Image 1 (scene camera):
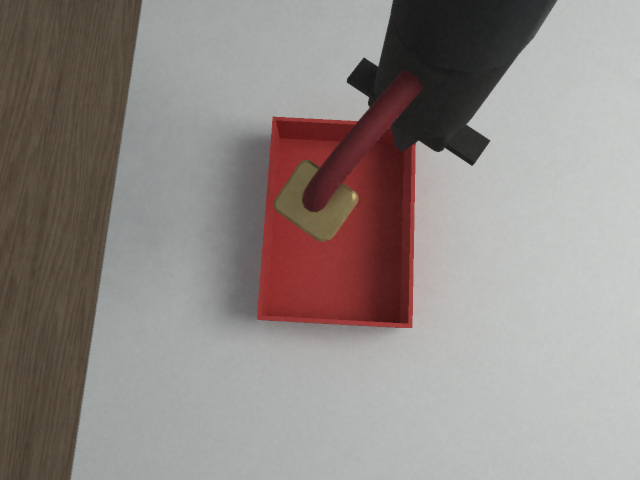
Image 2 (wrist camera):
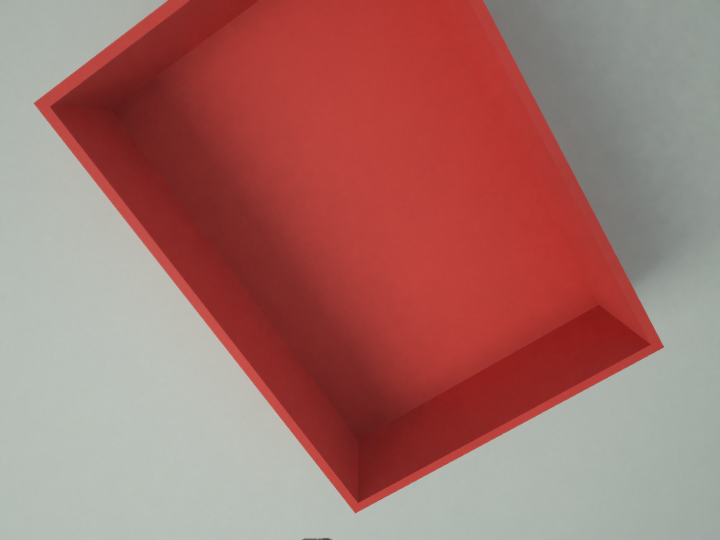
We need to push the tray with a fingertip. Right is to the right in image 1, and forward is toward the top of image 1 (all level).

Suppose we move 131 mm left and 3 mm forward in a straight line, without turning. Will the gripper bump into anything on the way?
No
